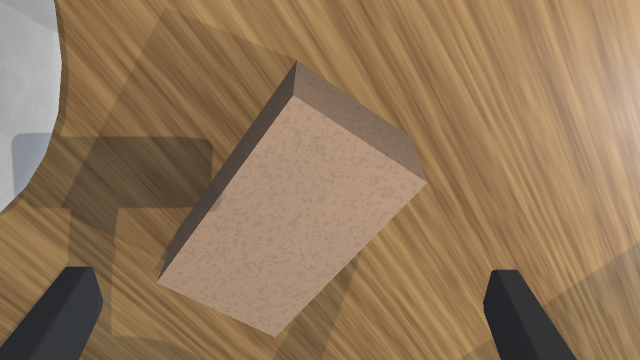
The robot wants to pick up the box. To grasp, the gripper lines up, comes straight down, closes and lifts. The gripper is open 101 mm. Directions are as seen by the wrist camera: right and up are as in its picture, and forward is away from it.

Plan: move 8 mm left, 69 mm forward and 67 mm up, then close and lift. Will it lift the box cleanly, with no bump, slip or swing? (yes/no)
no

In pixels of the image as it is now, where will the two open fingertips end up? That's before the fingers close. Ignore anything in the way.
[155, 80] and [407, 83]

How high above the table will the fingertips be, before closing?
8 mm
